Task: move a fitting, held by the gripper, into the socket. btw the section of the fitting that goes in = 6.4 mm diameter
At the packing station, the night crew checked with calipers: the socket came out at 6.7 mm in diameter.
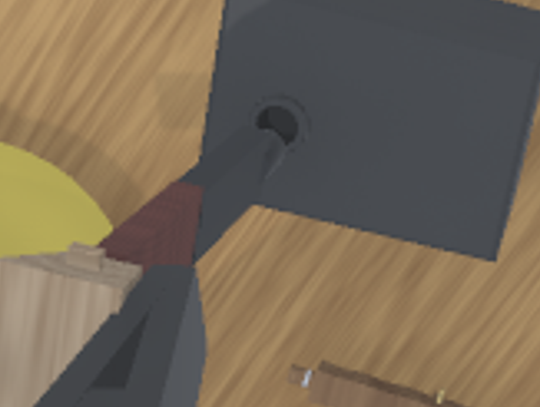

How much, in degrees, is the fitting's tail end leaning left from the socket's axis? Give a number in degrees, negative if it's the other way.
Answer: 0.7

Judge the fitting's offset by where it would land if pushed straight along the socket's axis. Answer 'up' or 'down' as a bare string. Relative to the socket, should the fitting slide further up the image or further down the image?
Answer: up

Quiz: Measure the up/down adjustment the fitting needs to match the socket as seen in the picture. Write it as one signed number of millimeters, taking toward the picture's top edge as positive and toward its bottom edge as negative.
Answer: +2.2 mm

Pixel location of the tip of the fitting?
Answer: (265, 148)

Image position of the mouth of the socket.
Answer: (277, 126)

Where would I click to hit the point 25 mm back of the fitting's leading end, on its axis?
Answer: (215, 195)

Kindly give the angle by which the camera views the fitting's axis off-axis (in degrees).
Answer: 22.0

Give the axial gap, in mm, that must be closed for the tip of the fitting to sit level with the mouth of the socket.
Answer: 4.9 mm

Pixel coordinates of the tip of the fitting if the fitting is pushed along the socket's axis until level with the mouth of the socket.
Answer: (273, 139)
